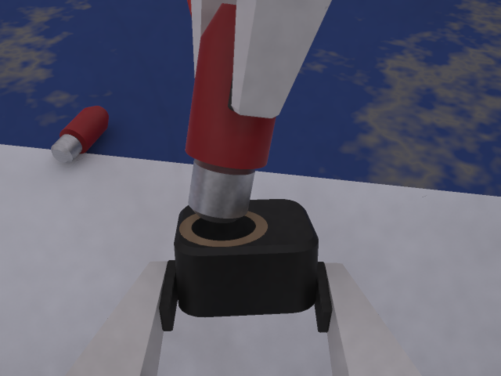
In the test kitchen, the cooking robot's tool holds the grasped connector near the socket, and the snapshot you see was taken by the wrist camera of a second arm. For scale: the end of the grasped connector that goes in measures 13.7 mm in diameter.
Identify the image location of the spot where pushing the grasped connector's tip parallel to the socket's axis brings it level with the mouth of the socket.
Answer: [216, 220]
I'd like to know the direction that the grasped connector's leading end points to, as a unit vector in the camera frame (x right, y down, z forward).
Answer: [-0.18, 0.93, 0.31]
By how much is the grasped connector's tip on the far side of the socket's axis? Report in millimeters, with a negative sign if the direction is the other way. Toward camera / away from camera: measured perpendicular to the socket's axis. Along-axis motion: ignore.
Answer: 3.2
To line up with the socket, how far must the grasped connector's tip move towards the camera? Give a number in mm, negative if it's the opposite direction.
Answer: 3.2
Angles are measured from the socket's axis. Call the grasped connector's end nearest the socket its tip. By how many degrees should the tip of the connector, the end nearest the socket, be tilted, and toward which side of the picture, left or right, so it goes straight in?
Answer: 11° to the right
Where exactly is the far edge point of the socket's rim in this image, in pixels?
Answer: [223, 213]
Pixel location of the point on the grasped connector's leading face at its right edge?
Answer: [237, 217]
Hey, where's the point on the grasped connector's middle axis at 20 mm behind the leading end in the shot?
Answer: [230, 129]
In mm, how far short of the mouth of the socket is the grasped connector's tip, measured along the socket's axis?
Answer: 1.5 mm
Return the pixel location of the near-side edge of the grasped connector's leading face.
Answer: [216, 222]
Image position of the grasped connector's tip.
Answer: [216, 214]
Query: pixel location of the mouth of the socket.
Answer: [223, 226]
